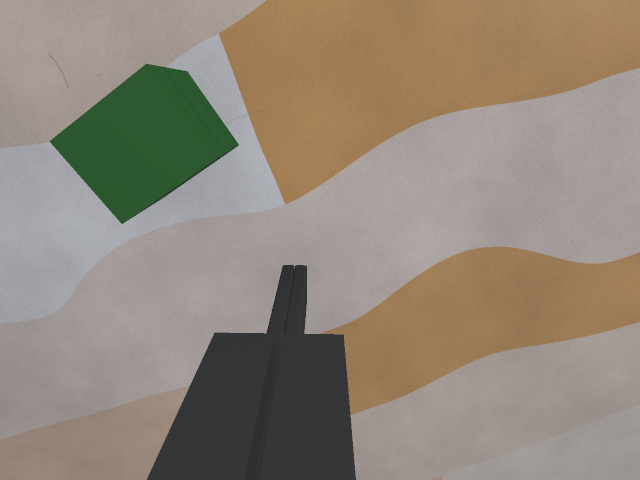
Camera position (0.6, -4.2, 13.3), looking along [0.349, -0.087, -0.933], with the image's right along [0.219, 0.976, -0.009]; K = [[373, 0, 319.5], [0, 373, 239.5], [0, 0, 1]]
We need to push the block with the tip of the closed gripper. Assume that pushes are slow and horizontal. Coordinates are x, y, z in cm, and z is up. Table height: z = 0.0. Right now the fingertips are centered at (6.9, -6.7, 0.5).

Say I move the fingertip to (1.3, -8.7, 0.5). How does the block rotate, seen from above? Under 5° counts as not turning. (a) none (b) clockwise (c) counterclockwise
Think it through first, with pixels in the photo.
The push goes from (295, 283) to (196, 148).
In the photo, it goes mostly up.
The center of mass is at (156, 143). Projected to the push's height, it's at (168, 140).
The push's line passes right of the center of mass.
Pushing up, right of the center of mass, turns it counterclockwise.
Answer: c
